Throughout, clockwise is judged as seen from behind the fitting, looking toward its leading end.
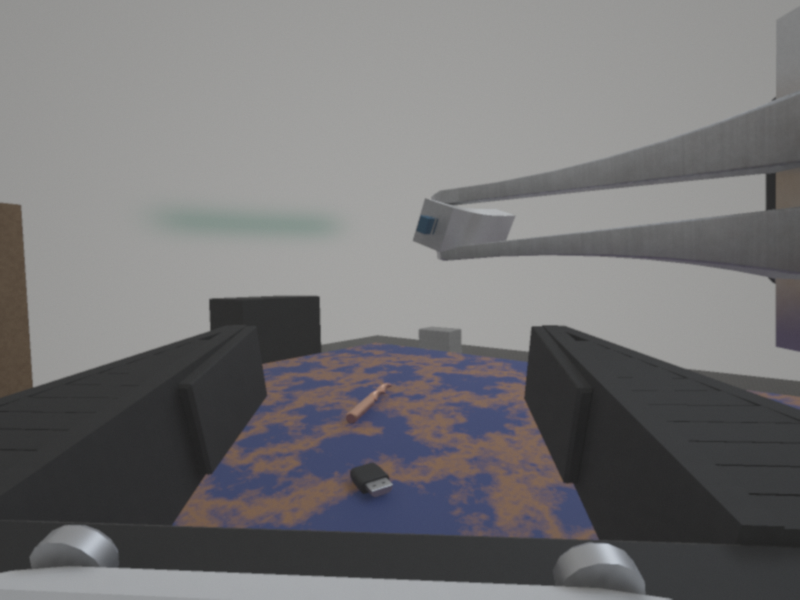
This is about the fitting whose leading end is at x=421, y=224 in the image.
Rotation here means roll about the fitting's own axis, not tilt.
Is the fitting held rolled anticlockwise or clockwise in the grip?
anticlockwise
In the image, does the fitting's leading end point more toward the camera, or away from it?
toward
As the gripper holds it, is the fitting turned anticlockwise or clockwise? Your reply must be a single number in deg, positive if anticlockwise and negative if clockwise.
26.4
